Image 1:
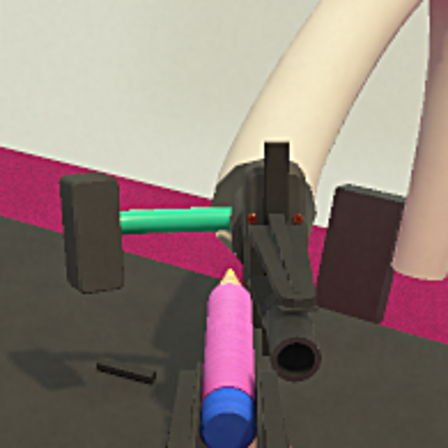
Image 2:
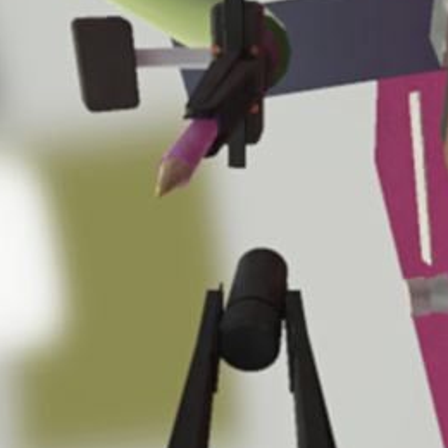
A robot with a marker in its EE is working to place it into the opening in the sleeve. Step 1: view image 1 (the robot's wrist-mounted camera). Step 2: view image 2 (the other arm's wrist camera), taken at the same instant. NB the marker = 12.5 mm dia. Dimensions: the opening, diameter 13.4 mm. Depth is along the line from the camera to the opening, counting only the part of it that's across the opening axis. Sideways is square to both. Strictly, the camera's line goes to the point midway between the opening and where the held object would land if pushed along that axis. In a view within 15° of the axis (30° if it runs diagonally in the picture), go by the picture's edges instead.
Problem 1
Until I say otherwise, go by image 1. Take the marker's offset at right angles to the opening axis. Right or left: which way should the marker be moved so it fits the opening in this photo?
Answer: right
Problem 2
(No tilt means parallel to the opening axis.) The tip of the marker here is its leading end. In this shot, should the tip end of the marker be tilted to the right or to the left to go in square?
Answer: It should be tilted to the left.
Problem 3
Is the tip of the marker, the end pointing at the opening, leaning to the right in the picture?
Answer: Yes
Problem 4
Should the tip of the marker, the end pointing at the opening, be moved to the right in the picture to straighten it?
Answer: No
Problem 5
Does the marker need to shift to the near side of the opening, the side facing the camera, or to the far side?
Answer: far
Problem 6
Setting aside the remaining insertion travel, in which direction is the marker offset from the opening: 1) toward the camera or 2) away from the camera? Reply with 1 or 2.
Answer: 1
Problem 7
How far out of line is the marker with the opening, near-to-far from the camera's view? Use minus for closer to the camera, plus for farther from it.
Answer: -38.1 mm
